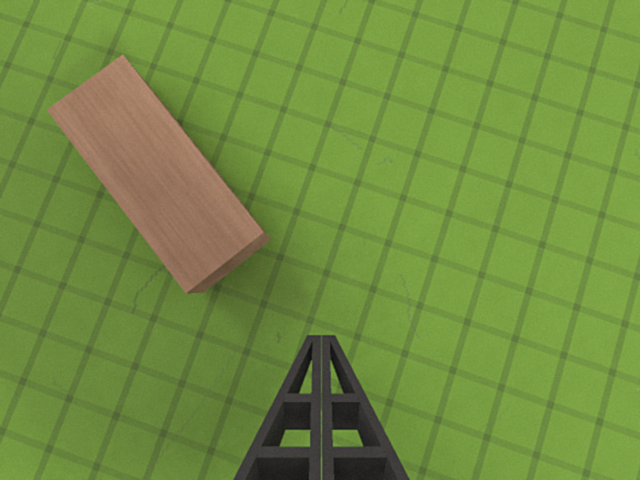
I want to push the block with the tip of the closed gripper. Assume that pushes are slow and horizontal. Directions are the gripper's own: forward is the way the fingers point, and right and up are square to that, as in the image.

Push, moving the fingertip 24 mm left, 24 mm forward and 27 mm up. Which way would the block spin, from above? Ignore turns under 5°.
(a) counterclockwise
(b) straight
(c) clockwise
a

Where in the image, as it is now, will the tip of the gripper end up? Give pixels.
(235, 210)

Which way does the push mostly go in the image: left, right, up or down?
up

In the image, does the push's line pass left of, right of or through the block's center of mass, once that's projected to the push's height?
Right of it

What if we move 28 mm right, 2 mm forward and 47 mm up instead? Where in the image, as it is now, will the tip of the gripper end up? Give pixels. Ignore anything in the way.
(456, 181)
